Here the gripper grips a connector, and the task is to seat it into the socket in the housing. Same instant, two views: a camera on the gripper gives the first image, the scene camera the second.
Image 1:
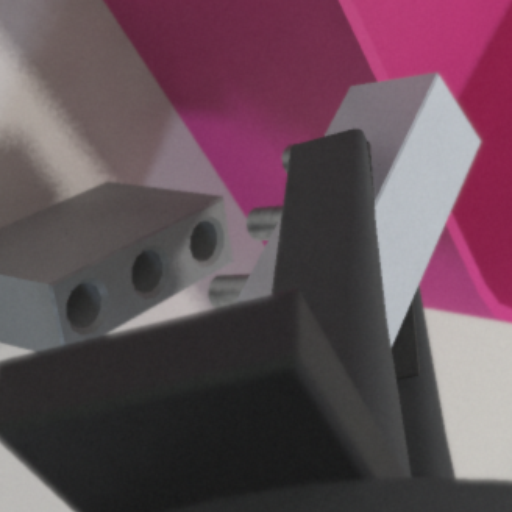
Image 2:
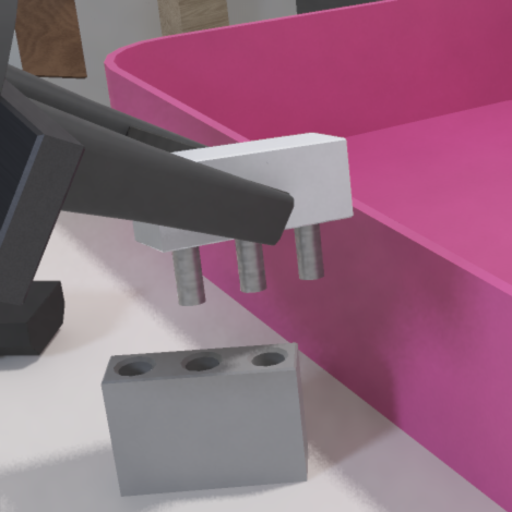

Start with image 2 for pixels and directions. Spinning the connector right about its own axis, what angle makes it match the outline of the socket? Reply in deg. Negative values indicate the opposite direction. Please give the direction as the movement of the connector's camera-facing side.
-30
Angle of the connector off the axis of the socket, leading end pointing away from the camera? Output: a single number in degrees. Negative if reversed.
-10
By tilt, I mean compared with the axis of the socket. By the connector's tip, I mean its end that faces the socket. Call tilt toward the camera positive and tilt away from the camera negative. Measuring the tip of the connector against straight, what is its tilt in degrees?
+10°
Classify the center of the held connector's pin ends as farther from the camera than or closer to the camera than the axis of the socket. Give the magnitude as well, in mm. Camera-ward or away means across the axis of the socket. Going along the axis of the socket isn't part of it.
Farther, 3.4 mm
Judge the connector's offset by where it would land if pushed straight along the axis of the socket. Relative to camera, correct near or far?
Near
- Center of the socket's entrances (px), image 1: (150, 272)
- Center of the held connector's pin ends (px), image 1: (258, 224)
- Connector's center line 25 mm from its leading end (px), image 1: (404, 213)
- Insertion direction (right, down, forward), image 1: [-0.82, -0.12, 0.55]
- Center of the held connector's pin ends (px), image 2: (253, 289)
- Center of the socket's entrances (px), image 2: (201, 361)
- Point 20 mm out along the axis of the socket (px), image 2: (188, 262)
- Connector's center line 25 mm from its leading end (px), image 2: (238, 155)
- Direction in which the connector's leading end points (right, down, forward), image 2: [0.05, 0.96, 0.26]
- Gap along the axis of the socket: 11.7 mm
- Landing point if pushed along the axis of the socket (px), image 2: (260, 345)
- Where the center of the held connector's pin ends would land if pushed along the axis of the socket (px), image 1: (194, 215)
